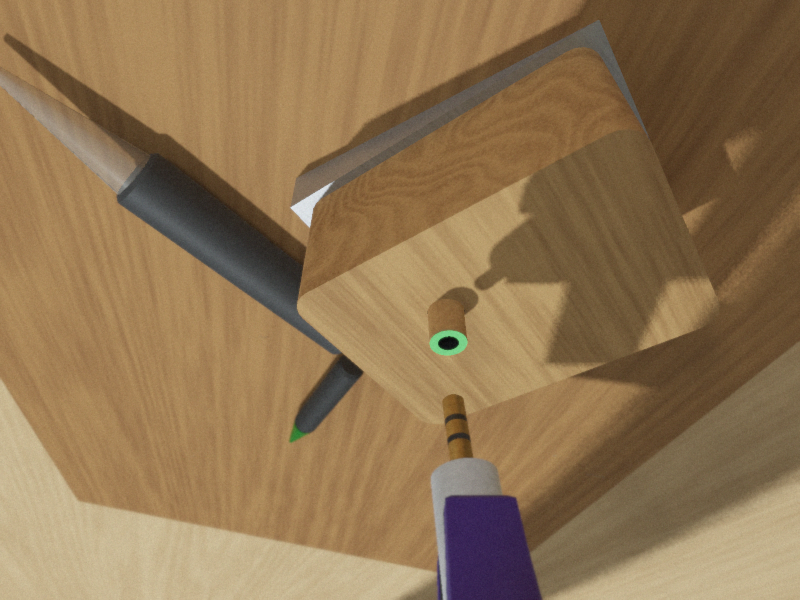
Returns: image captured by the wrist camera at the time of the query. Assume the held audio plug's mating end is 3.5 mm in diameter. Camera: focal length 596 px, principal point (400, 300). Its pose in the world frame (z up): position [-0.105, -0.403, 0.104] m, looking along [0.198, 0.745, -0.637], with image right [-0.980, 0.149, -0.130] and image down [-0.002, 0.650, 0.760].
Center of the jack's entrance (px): (448, 343)
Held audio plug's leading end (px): (452, 398)
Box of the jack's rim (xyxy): [437, 335, 459, 350]
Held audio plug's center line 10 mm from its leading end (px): (460, 452)
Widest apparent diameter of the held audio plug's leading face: 15 px
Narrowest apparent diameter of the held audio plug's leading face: 9 px
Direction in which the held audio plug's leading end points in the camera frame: [-0.06, -0.68, 0.73]
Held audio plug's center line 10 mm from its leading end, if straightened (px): (457, 453)
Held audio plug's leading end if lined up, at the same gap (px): (452, 396)
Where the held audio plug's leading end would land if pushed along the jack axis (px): (448, 345)
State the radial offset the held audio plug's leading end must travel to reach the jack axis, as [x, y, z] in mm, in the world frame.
[-0.1, -0.6, -0.1]
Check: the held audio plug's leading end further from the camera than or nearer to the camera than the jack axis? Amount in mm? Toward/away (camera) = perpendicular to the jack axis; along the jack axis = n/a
0.6 mm further
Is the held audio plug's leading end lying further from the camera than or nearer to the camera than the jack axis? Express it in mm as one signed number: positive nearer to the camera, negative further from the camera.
-0.6
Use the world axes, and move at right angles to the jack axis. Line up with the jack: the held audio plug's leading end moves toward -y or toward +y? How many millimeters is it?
0.6 mm -y
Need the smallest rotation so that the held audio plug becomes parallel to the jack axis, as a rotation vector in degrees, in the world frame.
[-2, 3, 0]
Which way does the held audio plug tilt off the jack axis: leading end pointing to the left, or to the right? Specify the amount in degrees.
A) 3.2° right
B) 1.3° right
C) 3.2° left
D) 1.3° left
C
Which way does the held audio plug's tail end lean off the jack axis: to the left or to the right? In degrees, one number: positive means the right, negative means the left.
3.2
